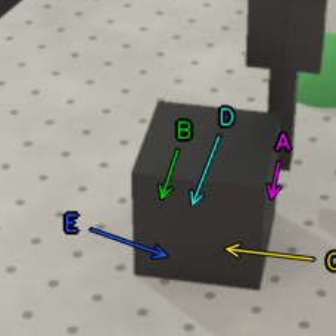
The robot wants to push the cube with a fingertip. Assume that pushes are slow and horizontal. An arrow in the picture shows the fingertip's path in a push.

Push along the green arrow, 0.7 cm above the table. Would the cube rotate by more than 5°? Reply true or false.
true
